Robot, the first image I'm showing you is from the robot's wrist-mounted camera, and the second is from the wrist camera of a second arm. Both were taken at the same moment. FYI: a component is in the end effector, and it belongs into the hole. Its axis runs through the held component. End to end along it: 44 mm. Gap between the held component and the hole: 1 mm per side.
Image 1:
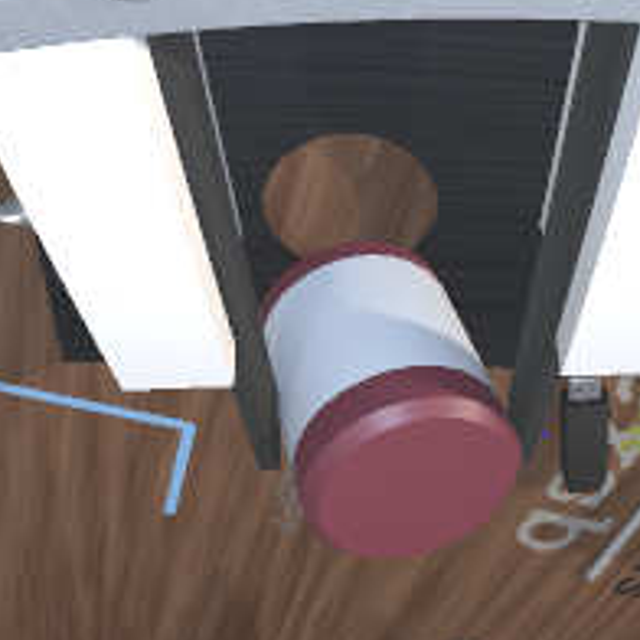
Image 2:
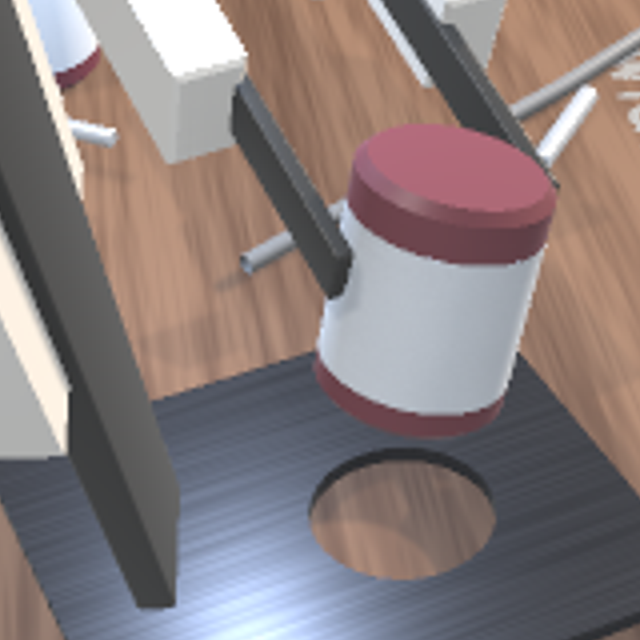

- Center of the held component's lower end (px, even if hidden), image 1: (349, 315)
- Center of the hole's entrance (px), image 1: (349, 210)
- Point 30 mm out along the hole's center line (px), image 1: (347, 302)
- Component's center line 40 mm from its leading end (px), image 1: (410, 474)
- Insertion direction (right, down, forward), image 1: [-0.01, -0.73, 0.68]
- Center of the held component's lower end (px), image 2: (407, 390)
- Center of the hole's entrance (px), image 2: (402, 510)
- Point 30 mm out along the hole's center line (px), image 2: (400, 391)
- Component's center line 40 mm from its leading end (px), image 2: (453, 187)
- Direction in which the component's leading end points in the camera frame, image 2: [-0.20, 0.77, 0.60]
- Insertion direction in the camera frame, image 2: [0.00, 0.69, 0.72]
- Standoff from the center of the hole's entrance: 3.1 cm
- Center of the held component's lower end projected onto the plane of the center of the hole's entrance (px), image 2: (408, 515)
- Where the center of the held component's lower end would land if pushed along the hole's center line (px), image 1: (351, 218)
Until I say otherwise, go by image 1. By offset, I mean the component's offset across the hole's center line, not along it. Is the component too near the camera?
No
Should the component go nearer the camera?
Yes
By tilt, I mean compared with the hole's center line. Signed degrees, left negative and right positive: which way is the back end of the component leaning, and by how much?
+14°
